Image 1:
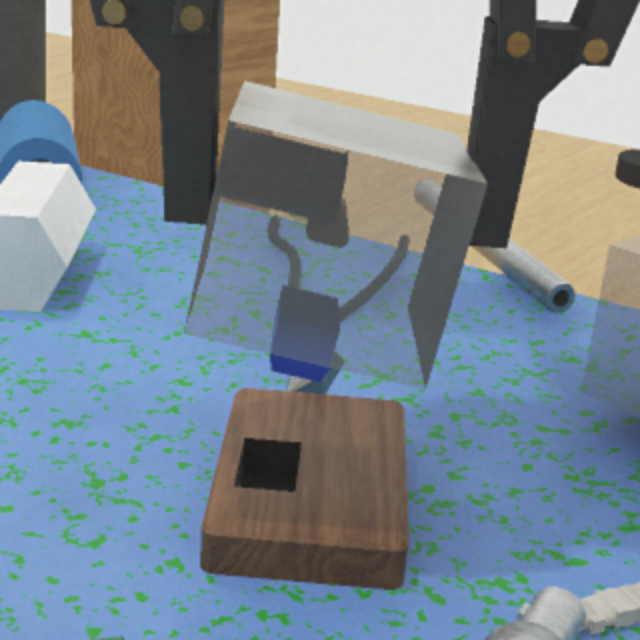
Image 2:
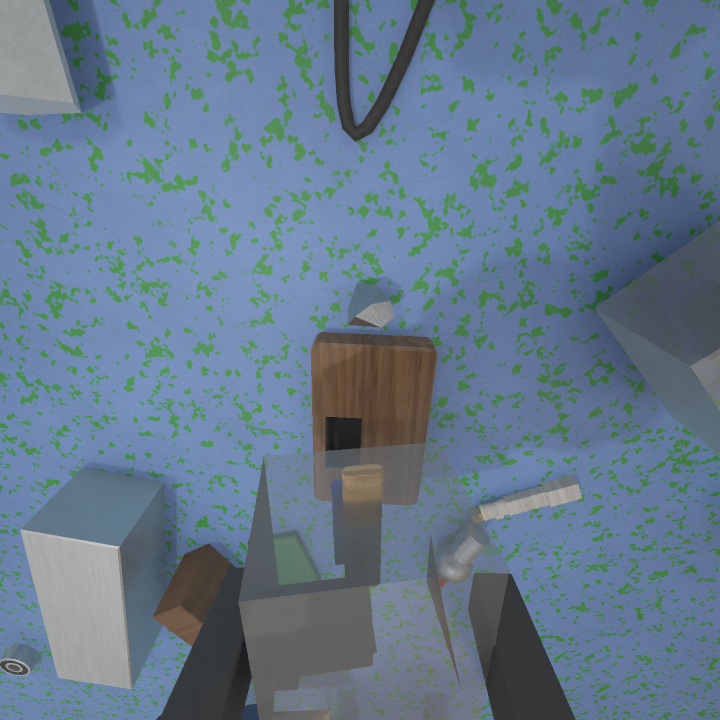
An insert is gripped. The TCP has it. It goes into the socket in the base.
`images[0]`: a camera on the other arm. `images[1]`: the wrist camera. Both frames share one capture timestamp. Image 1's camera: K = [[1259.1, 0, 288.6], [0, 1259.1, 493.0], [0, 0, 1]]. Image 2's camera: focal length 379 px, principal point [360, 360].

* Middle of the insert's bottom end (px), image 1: [296, 361]
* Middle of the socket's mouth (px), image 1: [268, 463]
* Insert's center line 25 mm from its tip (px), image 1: [323, 255]
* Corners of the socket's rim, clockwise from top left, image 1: [244, 437], [301, 442], [295, 492], [233, 486]
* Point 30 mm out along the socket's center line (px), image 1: [276, 346]
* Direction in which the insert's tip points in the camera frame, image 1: [-0.23, 0.88, 0.42]
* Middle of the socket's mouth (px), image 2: [343, 443]
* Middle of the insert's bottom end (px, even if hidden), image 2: [351, 503]
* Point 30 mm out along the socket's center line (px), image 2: [336, 501]
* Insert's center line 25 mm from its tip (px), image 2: [360, 567]
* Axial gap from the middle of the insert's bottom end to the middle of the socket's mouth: 2.80 cm
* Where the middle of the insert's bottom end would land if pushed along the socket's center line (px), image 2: [355, 449]
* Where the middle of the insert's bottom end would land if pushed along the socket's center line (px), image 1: [288, 470]
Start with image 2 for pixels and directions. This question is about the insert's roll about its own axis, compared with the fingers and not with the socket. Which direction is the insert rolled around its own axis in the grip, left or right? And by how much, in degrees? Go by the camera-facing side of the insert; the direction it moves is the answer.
0°
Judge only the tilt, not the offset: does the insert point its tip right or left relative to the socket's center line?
Left
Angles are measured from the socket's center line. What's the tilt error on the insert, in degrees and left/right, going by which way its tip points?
9° left
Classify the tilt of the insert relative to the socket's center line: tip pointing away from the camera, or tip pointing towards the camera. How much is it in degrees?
5° away
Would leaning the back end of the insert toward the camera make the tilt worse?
Yes
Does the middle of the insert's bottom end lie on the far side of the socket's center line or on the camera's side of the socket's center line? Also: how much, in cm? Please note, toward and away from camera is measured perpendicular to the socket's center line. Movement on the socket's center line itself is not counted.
0.23 cm to the far side
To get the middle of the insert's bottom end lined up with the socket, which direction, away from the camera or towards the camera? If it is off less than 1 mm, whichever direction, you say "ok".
Towards
